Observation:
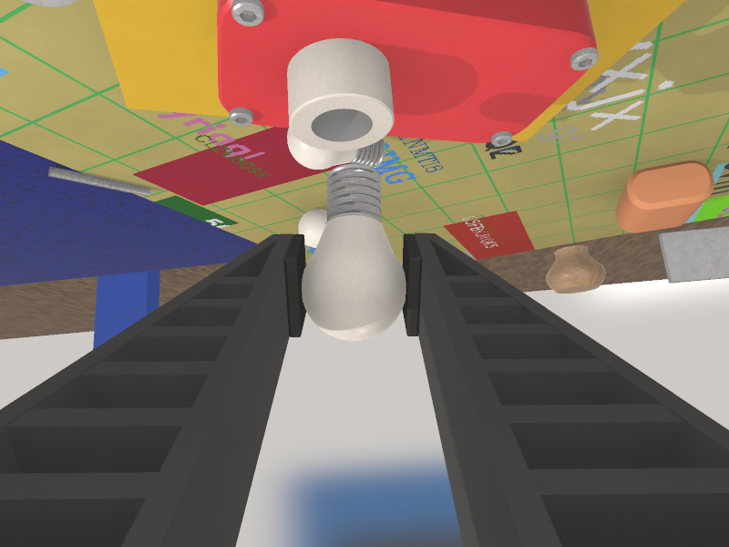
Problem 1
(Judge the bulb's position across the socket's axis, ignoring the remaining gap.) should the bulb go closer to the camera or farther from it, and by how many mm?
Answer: closer to the camera, 3.2 mm

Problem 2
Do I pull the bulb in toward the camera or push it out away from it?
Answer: Pull it in toward the camera, 3.2 mm.

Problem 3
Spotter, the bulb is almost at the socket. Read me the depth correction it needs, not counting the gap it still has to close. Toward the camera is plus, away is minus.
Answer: +3.2 mm

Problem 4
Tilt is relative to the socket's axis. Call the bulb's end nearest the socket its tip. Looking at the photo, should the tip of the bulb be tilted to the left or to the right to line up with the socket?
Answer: To the left.

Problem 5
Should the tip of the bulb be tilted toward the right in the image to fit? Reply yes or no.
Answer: no

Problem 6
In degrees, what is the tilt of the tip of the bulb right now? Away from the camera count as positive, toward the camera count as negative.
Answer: +4°

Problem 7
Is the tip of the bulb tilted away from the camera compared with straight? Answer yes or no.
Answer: yes

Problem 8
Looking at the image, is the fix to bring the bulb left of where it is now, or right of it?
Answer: The fix is to bring it left.
